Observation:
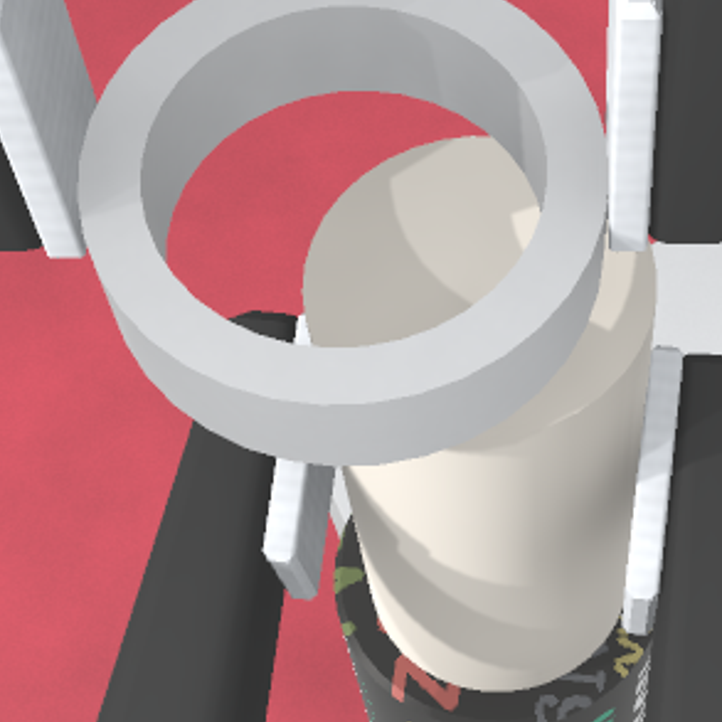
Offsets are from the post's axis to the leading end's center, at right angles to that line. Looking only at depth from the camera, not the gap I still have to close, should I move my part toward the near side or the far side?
Toward the near side.
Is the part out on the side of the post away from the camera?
Yes
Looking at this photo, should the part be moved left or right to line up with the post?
It should be moved right.
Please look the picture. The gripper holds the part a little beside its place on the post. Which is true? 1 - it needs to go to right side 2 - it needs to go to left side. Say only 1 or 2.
1
